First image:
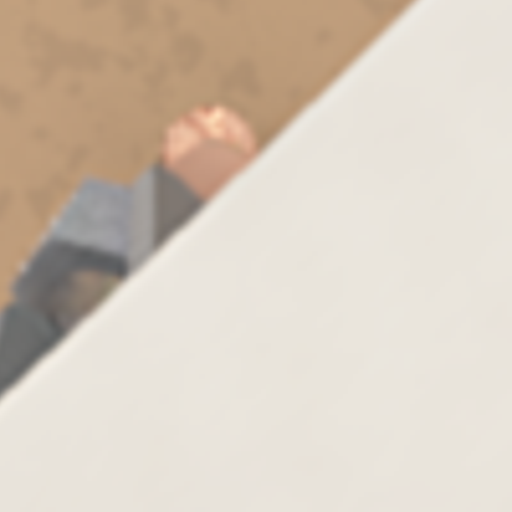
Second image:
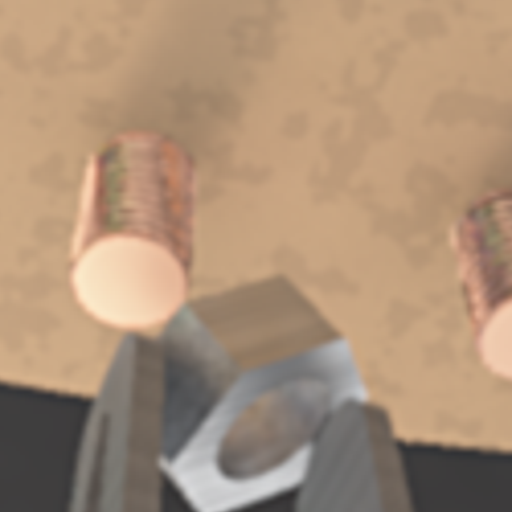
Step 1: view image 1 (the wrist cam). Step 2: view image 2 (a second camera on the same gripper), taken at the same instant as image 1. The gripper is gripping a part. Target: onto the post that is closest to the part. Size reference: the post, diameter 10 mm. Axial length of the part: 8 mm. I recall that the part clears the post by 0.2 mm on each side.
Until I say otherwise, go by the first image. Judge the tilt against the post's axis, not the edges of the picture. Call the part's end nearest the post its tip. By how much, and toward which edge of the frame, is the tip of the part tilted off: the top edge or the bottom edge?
27° toward the top edge
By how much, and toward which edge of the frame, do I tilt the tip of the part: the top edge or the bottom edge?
27° toward the bottom edge
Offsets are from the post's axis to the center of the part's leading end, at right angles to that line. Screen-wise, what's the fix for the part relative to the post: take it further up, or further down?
Take it further up on the screen.
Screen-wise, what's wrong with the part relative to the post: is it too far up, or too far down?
It's too far down on the screen.
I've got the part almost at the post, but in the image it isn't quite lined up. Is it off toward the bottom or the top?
bottom
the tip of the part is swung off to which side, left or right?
right
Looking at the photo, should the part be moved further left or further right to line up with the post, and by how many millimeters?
Further right, 6 mm
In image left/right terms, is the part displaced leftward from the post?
Yes
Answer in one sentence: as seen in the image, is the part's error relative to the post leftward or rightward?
Its error is leftward.
